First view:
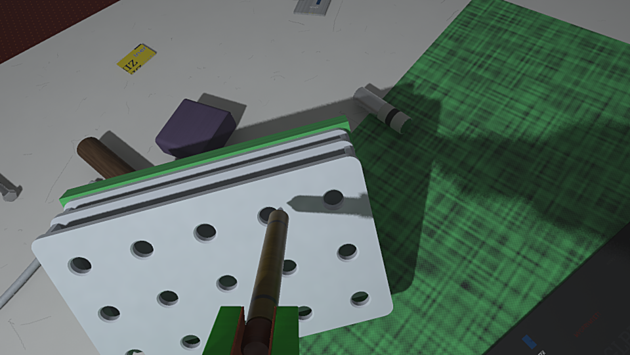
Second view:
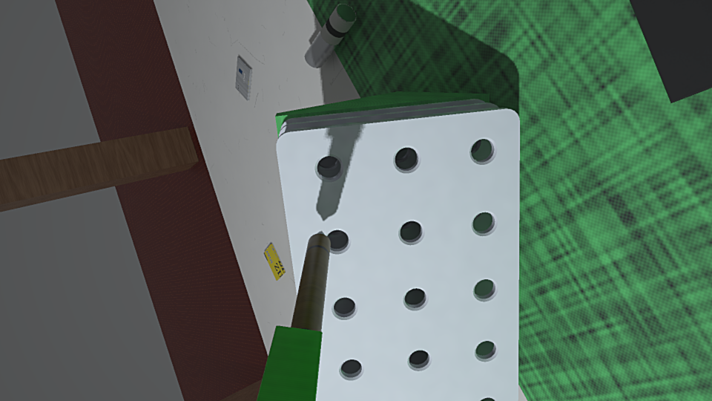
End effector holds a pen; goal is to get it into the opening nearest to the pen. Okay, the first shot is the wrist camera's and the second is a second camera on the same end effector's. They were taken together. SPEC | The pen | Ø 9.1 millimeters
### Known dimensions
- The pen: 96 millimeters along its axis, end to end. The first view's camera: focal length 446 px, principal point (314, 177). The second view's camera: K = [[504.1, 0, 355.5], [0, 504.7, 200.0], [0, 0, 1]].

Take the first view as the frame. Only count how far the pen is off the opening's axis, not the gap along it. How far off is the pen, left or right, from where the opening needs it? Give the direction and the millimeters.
5.6 mm right

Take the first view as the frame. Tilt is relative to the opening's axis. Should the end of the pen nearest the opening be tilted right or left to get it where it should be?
left

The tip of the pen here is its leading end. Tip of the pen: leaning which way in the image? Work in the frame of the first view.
Right

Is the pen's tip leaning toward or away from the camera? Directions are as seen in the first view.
It's leaning away from the camera.

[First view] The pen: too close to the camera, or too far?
Too close

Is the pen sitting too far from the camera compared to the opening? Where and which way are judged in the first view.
No

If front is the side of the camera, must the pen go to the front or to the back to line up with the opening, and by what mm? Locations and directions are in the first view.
To the back, 8.3 mm.
